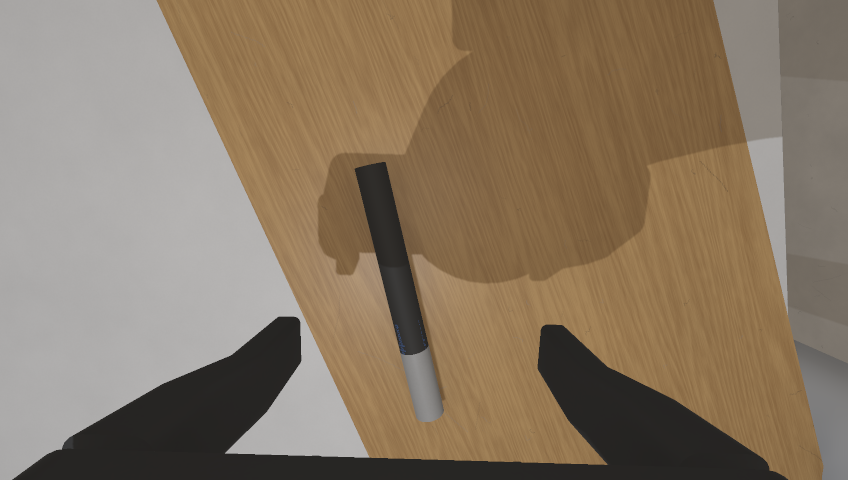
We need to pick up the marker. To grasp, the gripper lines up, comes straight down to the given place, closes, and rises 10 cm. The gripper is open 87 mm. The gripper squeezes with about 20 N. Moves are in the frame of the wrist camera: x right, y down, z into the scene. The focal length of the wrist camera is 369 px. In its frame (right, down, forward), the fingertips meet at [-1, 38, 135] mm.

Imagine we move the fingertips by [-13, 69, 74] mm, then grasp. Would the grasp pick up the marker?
No
